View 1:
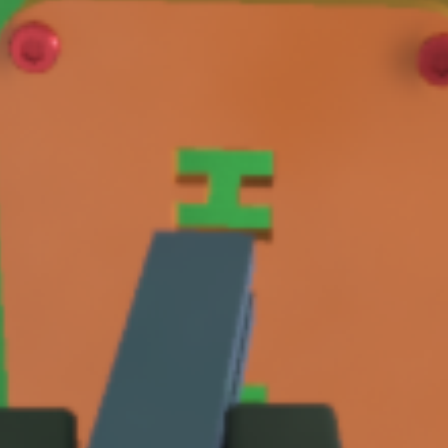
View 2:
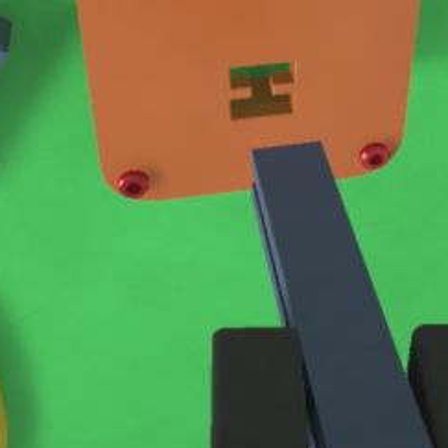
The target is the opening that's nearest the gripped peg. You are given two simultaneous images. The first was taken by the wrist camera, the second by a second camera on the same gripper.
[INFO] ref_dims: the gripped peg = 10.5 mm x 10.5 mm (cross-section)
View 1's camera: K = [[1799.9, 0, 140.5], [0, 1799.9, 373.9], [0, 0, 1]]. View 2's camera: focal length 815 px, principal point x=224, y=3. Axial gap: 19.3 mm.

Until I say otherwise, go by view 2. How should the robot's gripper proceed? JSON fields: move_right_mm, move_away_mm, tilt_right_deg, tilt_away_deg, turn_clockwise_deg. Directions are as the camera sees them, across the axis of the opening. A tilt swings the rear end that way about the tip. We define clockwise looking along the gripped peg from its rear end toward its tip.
{"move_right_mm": -0.1, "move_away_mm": 0.3, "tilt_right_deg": 0, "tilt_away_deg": 0, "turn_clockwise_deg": 0}
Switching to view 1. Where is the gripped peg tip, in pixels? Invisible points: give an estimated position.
x=205, y=273
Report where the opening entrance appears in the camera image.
x=222, y=196
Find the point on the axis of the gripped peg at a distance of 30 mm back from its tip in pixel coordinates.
x=169, y=421
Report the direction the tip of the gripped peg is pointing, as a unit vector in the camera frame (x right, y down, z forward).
[0.14, -0.50, 0.86]
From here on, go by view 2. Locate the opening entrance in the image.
x=262, y=91
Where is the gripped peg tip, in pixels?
x=284, y=167
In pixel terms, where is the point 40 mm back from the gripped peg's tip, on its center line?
x=358, y=416
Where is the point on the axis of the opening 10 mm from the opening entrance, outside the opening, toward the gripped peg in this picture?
x=273, y=129
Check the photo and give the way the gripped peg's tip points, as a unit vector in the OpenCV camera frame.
[-0.14, -0.52, 0.84]
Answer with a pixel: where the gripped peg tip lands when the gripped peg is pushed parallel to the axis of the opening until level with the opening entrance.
x=262, y=90
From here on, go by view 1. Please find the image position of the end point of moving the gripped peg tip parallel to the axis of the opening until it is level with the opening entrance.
x=222, y=198
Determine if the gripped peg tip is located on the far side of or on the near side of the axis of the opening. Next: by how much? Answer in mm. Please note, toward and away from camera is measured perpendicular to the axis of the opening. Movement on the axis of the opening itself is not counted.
Far side, 0.3 mm
